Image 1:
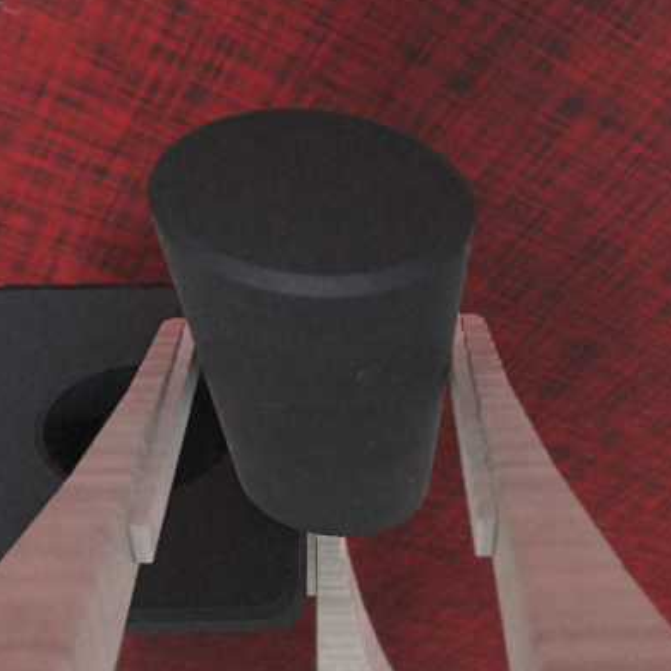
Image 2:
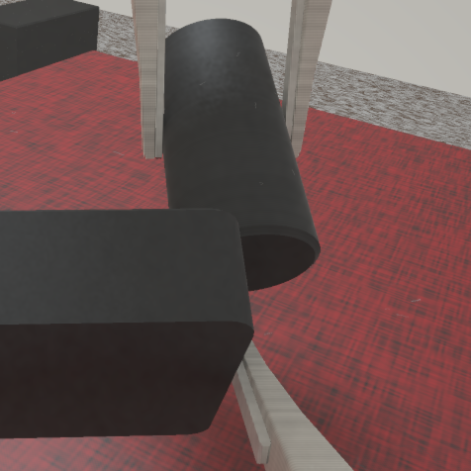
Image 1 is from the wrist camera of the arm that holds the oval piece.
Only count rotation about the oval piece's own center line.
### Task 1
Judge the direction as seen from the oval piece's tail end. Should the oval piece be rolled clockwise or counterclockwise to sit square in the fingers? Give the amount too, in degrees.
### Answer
counterclockwise, 9 degrees
